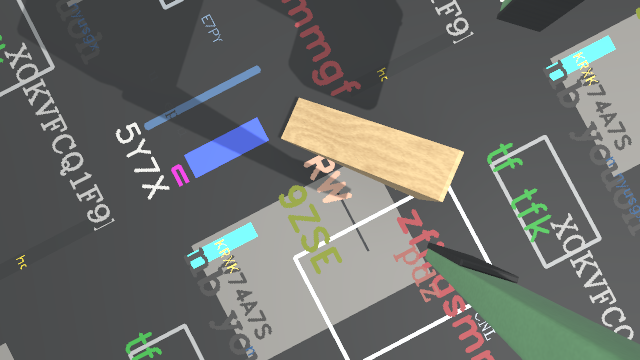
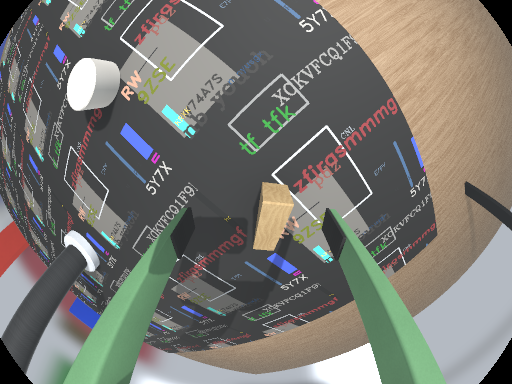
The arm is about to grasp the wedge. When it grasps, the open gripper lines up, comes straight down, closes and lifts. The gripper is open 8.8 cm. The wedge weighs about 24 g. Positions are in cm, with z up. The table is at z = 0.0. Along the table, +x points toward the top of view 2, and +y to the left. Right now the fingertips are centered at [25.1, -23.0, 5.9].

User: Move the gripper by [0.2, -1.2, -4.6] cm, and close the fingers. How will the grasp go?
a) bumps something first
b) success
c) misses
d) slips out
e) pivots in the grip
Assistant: b

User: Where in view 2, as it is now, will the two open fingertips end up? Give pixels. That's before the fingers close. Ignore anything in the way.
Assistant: [222, 187] and [321, 187]

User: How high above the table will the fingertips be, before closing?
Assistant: 1.3 cm

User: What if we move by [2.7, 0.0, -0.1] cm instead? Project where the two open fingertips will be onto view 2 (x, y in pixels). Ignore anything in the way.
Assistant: [187, 179] and [330, 180]

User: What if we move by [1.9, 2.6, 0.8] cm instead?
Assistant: [149, 197] and [290, 199]

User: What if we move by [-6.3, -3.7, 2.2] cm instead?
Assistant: [248, 300] and [353, 292]

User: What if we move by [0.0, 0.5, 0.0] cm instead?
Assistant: [186, 217] and [316, 218]

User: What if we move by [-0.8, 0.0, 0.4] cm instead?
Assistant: [193, 230] and [322, 231]

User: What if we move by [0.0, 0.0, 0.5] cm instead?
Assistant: [191, 221] and [325, 223]

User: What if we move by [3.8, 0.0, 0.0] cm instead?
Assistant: [184, 163] and [333, 164]

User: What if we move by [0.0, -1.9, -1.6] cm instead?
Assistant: [224, 206] and [339, 206]
